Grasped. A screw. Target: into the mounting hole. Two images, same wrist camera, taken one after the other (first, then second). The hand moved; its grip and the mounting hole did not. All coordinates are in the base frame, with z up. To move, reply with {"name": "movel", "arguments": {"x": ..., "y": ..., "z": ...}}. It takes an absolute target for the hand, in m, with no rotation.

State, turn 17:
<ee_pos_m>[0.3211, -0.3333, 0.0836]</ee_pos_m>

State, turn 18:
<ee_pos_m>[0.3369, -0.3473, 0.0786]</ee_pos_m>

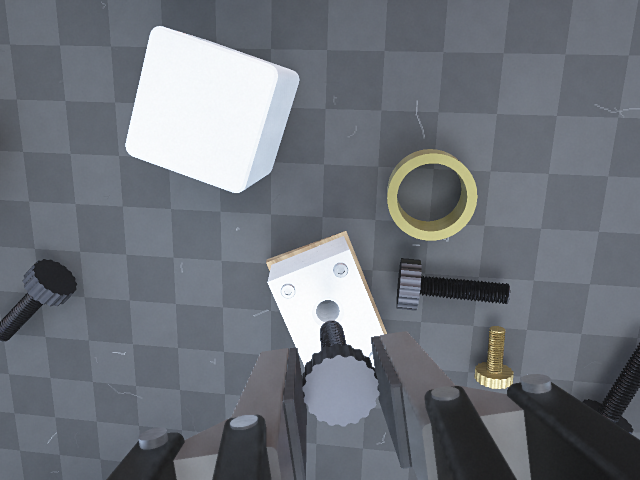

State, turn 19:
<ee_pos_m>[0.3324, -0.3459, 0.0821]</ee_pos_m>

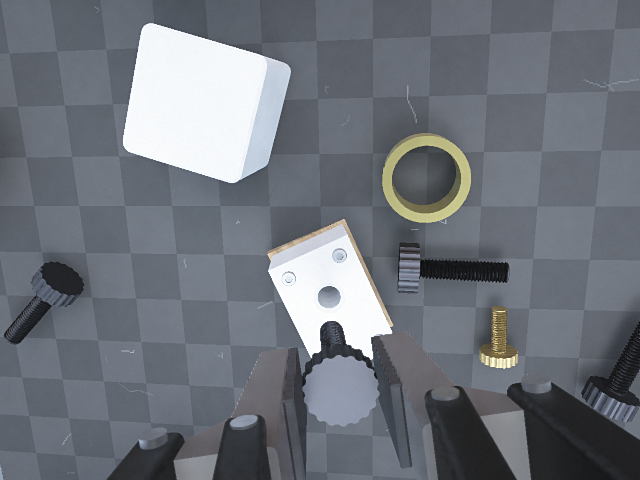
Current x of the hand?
0.3324 m
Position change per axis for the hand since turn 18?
[-0.0045, 0.0014, 0.0035]
